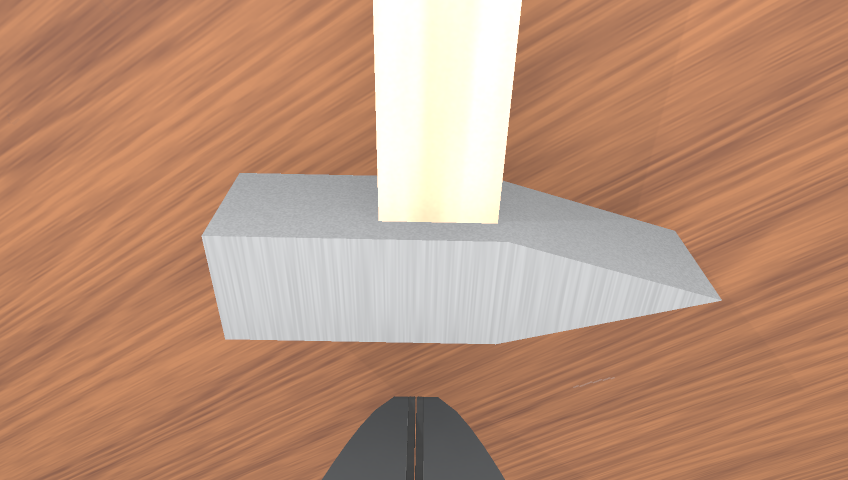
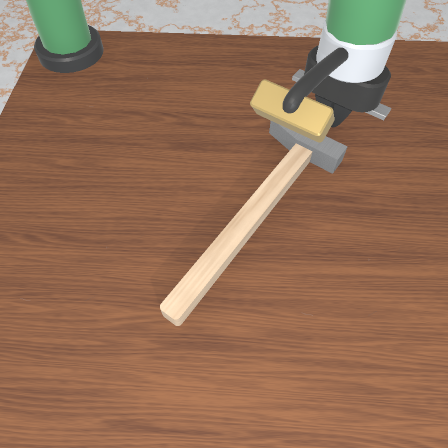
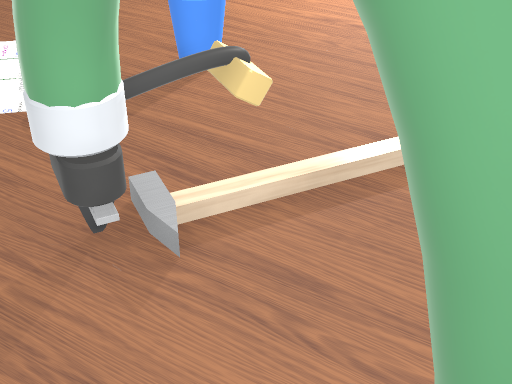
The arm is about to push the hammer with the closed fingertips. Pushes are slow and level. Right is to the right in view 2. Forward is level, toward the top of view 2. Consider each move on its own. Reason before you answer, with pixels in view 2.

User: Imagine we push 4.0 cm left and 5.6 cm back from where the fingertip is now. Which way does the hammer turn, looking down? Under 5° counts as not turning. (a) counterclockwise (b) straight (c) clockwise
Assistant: Center of mass: (302, 156)
Path: (330, 124) to (302, 159)
Looking along the push, its line passes 0.1 cm left of the center of mass.
That leaves almost no lever to turn it.
Answer: b

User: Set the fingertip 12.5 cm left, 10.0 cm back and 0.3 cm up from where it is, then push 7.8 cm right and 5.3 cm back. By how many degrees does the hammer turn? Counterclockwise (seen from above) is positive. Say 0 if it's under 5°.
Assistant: Center of mass: (302, 156)
Path: (226, 189) to (305, 232)
Looking along the push, its line passes 8.4 cm right of the center of mass.
Pushing on the right turns it counterclockwise.
Answer: 40

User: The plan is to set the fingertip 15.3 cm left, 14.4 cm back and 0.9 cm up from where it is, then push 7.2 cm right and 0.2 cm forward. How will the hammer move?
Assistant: Center of mass: (302, 156)
Path: (199, 221) to (271, 219)
Looking along the push, its line passes 8.6 cm right of the center of mass.
Pushing on the right turns it counterclockwise.
Answer: It slides, and turns counterclockwise by about 20° (seen from above).

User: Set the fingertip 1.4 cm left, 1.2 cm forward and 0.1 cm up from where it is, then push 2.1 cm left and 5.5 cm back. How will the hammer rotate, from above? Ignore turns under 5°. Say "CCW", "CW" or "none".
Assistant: Center of mass: (302, 156)
Path: (317, 116) to (305, 150)
Looking along the push, its line passes 0.1 cm left of the center of mass.
That leaves almost no lever to turn it.
Answer: none

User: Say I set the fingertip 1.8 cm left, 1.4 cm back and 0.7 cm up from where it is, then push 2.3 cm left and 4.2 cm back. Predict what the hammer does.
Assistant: Center of mass: (302, 156)
Path: (317, 128) to (302, 155)
The line of the push goes through the center of mass.
That leaves almost no lever to turn it.
Answer: It slides along with almost no turn.

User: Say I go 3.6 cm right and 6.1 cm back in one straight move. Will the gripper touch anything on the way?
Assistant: Path of the gripper's tip: (330, 124) to (369, 163)
Height above the table: 0.6 cm to 0.6 cm
Nothing is in the way.
Answer: No
